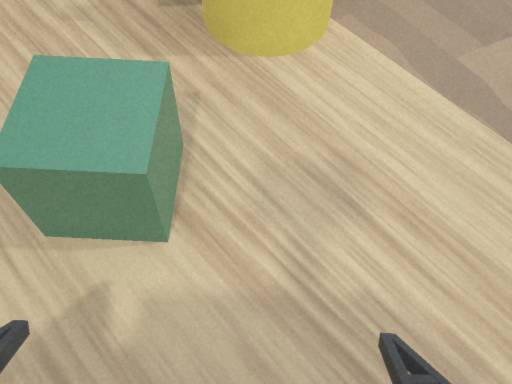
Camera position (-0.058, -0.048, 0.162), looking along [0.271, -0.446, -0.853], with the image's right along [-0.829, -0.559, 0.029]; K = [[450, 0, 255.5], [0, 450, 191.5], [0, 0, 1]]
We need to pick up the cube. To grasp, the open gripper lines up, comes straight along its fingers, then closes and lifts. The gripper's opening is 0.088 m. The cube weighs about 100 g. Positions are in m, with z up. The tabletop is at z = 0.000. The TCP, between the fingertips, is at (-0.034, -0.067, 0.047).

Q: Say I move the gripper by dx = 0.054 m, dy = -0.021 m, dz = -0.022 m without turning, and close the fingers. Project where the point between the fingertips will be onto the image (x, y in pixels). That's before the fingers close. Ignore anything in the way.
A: (121, 209)

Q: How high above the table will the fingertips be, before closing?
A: 0.025 m

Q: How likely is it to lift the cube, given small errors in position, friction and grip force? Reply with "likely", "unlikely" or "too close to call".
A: unlikely

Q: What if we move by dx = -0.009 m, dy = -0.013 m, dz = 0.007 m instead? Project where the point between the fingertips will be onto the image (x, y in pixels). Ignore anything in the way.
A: (263, 303)

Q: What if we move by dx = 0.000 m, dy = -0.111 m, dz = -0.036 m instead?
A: (368, 137)

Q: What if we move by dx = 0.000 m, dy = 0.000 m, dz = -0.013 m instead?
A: (208, 345)
